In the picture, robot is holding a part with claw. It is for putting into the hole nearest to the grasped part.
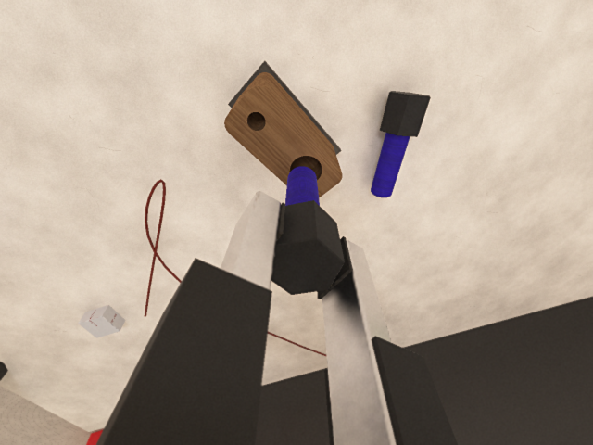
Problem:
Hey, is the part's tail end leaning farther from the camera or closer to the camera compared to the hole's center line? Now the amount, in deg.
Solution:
4° closer
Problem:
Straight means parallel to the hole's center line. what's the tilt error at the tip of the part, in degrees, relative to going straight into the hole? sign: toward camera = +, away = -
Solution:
-4°
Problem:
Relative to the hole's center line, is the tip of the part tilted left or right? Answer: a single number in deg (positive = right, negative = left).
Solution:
1
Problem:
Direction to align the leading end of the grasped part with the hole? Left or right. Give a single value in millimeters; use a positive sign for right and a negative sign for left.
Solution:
3.1
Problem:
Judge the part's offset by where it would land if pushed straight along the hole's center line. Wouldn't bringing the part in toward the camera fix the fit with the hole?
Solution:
Yes
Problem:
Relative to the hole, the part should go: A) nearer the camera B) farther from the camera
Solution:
A
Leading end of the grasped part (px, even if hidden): (302, 178)
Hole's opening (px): (305, 170)
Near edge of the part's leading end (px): (301, 167)
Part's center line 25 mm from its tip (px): (302, 196)
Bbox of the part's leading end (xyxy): [290, 167, 313, 189]
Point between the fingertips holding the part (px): (301, 236)
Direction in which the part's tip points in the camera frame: [0.01, -0.57, 0.82]
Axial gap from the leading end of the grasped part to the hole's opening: 3.1 mm
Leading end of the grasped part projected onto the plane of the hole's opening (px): (301, 176)
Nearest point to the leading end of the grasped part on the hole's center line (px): (306, 172)
